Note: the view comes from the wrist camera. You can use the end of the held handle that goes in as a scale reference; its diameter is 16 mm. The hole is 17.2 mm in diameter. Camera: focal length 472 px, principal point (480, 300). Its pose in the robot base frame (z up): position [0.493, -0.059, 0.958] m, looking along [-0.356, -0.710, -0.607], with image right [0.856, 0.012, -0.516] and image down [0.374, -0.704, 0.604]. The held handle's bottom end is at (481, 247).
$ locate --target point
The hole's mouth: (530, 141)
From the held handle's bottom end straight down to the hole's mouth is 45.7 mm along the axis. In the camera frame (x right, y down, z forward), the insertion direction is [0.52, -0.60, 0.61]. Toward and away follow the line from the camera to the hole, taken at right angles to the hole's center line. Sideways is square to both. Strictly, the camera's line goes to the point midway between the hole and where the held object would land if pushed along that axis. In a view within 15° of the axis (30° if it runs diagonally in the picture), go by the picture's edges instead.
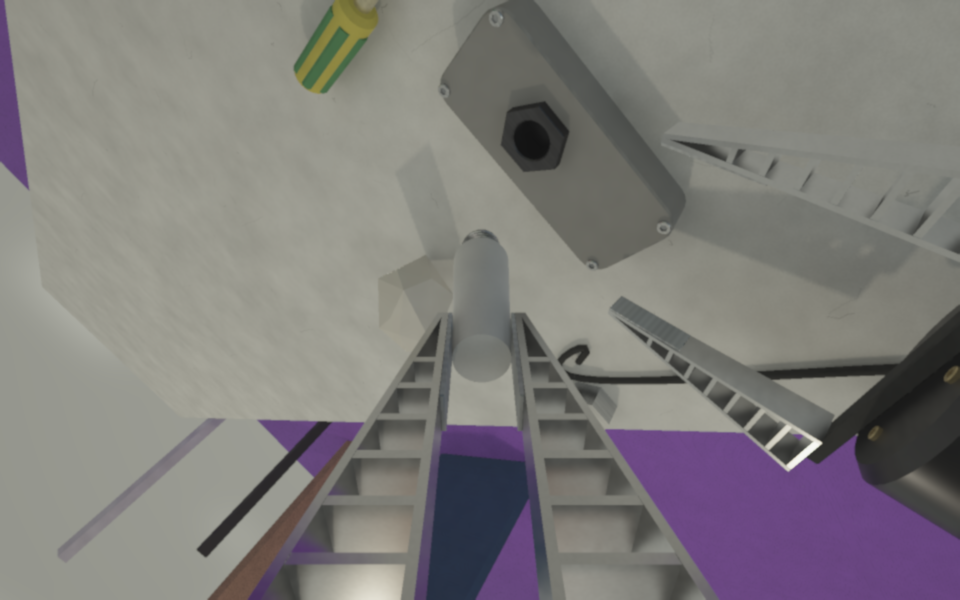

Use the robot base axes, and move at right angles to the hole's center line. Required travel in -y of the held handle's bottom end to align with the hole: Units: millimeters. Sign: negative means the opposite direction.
-25.3

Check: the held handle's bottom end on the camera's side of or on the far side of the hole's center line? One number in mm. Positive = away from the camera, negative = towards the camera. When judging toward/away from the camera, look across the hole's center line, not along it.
18.8
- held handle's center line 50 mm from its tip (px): (481, 309)

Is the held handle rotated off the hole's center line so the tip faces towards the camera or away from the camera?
away

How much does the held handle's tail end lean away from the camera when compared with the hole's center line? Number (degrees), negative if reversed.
-32
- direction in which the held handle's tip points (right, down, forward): [0.00, -0.49, 0.87]
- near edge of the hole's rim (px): (542, 128)

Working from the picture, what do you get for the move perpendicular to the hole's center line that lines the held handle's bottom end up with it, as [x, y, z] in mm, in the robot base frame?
[-3.1, 25.3, 0.0]
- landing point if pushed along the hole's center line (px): (531, 194)

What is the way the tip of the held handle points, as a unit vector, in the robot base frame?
[-0.49, -0.28, -0.82]

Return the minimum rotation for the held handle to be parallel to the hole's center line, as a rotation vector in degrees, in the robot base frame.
[17, -30, 0]

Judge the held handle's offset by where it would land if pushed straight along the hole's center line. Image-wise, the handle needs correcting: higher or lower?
Higher

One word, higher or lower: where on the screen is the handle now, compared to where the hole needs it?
lower
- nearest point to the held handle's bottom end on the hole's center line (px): (474, 190)

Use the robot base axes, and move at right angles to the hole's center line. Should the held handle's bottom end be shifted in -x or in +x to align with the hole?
-x
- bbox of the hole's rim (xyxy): [513, 121, 548, 160]
